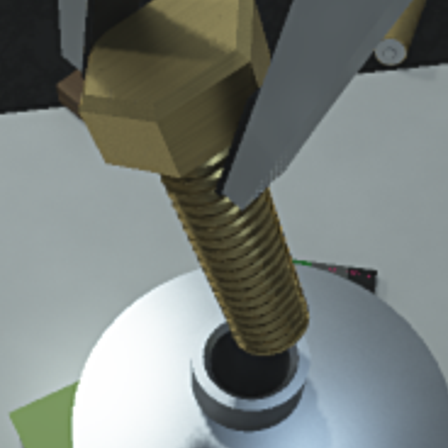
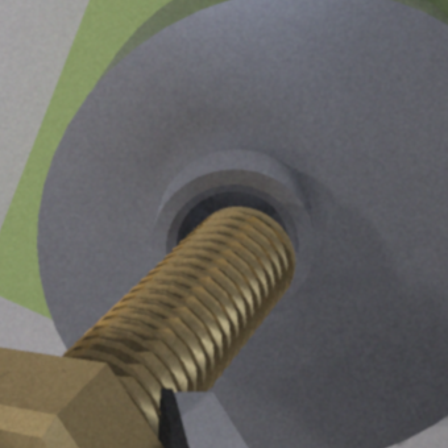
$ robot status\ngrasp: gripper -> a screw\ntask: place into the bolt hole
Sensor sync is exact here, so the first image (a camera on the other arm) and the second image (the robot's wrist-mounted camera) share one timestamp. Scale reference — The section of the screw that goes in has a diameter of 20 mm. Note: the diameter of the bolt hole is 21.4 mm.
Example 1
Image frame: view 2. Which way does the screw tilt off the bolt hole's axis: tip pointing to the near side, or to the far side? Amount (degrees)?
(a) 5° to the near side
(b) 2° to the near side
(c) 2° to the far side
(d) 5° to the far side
a
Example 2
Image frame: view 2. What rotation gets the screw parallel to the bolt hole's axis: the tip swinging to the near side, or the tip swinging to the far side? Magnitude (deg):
Far side, 5°
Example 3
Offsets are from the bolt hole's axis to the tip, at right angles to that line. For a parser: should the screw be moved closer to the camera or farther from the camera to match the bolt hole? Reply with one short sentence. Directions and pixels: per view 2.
It should be moved farther from the camera.
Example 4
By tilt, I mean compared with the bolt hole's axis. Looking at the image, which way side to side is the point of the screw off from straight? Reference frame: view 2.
Right
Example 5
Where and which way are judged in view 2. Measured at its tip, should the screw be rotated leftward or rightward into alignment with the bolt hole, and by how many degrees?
Leftward, 20°
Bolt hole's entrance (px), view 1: (250, 357)
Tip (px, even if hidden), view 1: (271, 325)
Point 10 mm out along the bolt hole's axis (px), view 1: (253, 337)
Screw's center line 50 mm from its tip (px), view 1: (210, 169)
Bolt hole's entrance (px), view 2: (231, 248)
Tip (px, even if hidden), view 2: (244, 256)
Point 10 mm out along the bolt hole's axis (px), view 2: (229, 267)
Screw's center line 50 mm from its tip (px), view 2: (113, 400)
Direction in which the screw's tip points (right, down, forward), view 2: [0.52, -0.51, 0.68]
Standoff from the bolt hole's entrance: 13.6 mm
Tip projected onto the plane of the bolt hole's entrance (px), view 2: (245, 230)
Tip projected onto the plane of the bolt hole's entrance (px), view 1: (266, 352)
